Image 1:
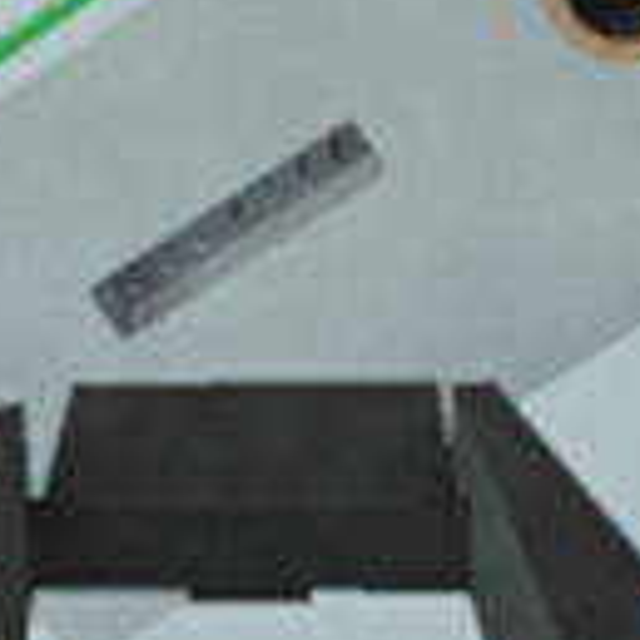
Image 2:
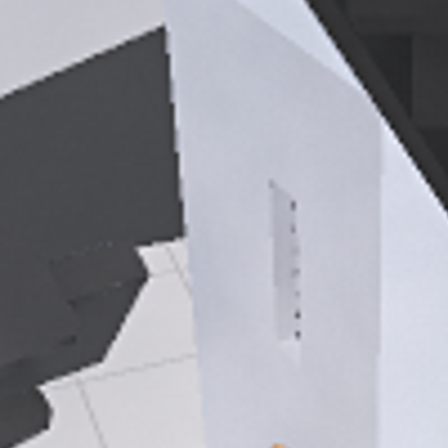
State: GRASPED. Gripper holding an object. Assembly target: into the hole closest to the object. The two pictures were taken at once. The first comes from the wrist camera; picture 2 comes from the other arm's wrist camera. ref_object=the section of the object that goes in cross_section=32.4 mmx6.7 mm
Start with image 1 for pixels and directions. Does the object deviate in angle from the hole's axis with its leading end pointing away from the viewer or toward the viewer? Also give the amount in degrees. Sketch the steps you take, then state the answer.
Leading end at [255, 413]
20 mm back along its center line: [247, 541]
If it were straight, that would be at [259, 534]
The difference has a component of 7.1 px away from the viewer
At about 11.81 px/mm, that's 7.1 / 11.81 = 0.6 mm
Its back end leans asin(0.6 / 20) = 2° that way, so its leading end points toward the viewer
Final answer: 2° toward

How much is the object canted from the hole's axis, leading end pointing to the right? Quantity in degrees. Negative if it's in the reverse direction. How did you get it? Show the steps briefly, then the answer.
Leading end at [255, 413]
20 mm back along its center line: [247, 541]
If it were straight, that would be at [259, 534]
The difference has a component of 12.7 px to the left
At about 13.04 px/mm, that's 12.7 / 13.04 = 1.0 mm
Its back end leans asin(1.0 / 20) = 3° that way, so its leading end points to the right
Final answer: 3

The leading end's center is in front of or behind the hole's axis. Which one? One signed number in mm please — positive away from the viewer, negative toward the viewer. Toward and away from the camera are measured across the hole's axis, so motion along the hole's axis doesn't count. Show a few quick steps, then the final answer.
Image 1: leading end at [255, 413], hole at [235, 231]
Image 2: leading end at [116, 302], hole at [285, 277]
Let g be the gap along the axis, d the offset away from image 1's camera, and s the offset to the right in image 1
s ≈ 1.3 mm
In image 1 it looks 15.8 mm out along the axis: 0.36 g + 0.93 d - 0.01 s = 15.8
In image 2 it looks 25.0 mm out along the axis: 0.9 g + 0.11 d + 0.41 s = 25.0
Solving: g = 26.4 mm, d = 6.8 mm
Final answer: 6.8

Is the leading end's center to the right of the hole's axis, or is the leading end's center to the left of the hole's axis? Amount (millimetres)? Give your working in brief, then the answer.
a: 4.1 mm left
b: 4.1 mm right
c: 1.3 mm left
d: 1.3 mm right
Leading end at [255, 413], hole at [235, 231]
Gap along the axis ≈ 26.2 mm
Pushed straight in, it lands at [250, 294]
Its miss has a component of 12.6 px to the right
Scale that way ≈ 9.83 px/mm
Offset = 12.6 / 9.83 = 1.3 mm
Final answer: d

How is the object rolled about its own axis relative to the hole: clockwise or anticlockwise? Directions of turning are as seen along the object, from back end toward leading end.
clockwise

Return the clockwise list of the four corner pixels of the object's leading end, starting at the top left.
[69, 380], [441, 377], [442, 447], [74, 448]

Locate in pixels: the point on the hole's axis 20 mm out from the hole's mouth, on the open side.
[237, 312]

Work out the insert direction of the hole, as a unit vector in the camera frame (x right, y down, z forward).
[0.03, -0.21, 0.98]

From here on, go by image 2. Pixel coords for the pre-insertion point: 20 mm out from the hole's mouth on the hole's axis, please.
[175, 323]

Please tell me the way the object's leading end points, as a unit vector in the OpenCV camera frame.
[0.80, -0.36, 0.48]

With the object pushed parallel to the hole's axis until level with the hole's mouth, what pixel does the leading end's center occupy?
[262, 243]
